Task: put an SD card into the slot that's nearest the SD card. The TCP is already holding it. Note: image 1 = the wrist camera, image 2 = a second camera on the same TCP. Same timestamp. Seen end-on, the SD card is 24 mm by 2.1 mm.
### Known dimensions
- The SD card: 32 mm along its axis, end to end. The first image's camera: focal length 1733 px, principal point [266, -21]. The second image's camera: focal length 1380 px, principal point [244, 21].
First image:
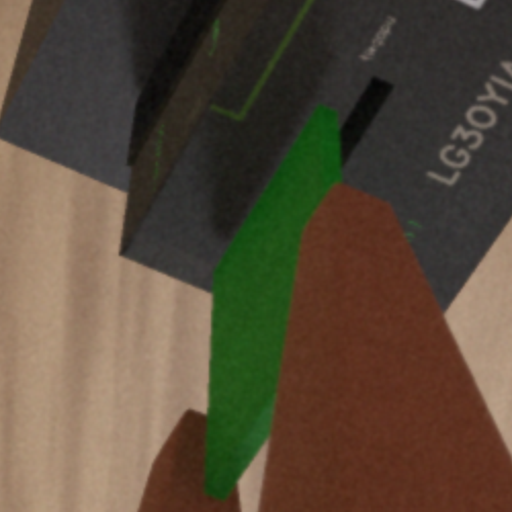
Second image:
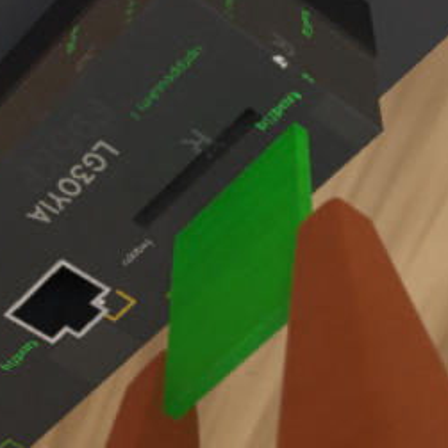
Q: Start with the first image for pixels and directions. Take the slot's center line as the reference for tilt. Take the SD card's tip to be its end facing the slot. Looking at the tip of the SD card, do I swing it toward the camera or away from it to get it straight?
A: Away
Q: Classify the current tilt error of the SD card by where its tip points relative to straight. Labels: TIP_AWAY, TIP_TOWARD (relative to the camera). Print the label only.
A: TIP_TOWARD
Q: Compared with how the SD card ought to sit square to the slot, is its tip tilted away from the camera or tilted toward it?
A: Toward it
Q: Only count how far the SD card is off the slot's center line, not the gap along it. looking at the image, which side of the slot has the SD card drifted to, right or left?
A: left
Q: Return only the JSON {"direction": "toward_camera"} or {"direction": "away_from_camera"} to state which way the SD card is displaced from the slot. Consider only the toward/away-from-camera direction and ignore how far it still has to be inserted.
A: {"direction": "away_from_camera"}
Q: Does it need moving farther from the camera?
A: No.
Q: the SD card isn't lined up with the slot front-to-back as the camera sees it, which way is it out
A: back, away from the camera
